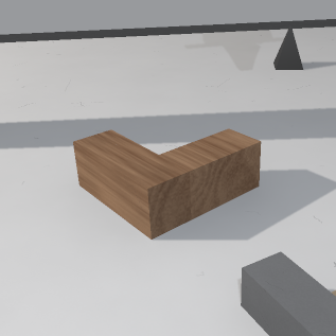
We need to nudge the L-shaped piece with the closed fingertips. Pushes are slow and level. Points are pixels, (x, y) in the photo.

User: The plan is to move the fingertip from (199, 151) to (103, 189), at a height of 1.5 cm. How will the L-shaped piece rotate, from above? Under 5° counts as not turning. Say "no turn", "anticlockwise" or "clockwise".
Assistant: anticlockwise
